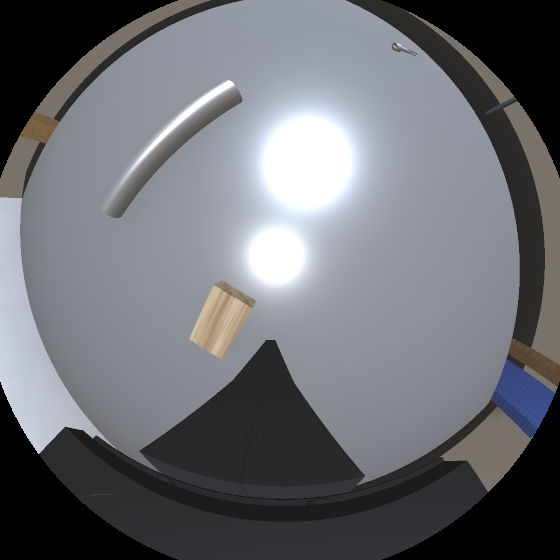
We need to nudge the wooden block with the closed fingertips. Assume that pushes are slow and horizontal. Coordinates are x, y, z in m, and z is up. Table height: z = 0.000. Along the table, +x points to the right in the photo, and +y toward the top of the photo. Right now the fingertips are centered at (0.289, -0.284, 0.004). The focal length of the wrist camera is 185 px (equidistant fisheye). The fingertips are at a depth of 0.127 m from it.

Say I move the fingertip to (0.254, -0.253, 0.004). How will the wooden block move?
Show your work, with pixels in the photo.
The push goes from (271, 346) to (220, 305).
In the photo, it goes mostly left.
The center of mass is at (221, 320).
The push's line passes above the center of mass.
Pushing left, above the center of mass, turns it counterclockwise.
Answer: It slides, and turns counterclockwise by about 35° (seen from above).
